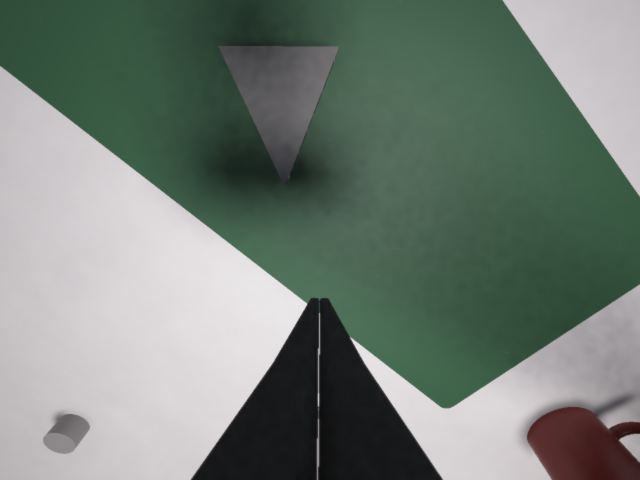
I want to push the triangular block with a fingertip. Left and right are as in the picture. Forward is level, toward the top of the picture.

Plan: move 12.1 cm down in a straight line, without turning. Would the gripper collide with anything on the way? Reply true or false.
true
